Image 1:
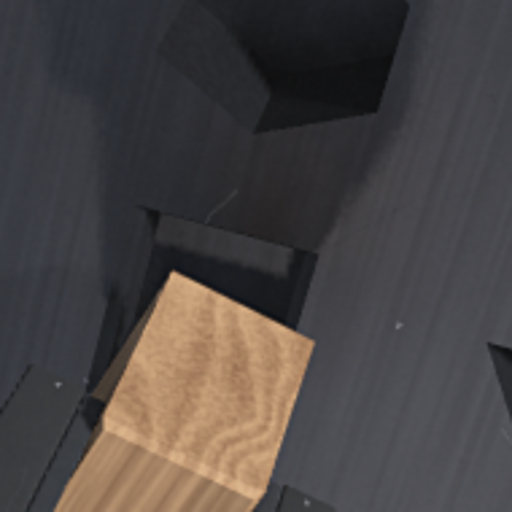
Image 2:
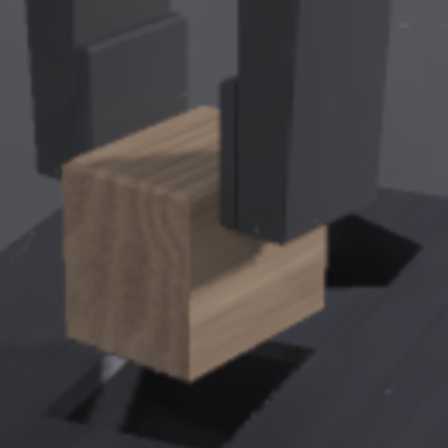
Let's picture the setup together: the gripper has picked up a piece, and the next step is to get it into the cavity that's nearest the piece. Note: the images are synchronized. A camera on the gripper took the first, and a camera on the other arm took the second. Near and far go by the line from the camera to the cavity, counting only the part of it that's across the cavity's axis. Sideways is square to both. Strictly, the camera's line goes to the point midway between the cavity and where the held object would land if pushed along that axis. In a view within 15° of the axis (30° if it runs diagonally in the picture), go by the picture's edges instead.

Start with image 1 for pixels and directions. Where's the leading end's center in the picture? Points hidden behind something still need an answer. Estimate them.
[196, 375]
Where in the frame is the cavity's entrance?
[199, 324]
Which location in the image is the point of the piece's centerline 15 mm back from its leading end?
[146, 493]
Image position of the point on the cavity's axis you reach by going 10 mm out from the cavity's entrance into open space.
[169, 395]
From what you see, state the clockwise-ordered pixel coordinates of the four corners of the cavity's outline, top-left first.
[142, 218], [303, 261], [253, 425], [100, 386]
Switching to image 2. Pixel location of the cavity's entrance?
[181, 381]
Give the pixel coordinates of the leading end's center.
[196, 326]
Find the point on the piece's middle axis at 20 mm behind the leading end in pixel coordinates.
[196, 148]
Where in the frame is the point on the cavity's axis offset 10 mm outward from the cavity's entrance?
[181, 295]
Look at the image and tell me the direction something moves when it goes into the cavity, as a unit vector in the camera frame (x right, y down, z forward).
[0.04, 0.94, 0.35]
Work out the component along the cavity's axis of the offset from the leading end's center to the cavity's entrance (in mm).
7 mm
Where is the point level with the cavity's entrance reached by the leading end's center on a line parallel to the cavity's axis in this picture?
[196, 384]
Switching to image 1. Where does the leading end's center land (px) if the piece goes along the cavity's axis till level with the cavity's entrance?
[215, 328]
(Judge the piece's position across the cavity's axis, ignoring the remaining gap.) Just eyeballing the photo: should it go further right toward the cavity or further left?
It should go further left.
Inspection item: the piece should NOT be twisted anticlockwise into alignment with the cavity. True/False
False
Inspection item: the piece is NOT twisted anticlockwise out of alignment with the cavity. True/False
True
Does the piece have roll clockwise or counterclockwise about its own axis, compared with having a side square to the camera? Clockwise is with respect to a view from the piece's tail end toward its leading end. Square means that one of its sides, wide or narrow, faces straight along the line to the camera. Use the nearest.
clockwise
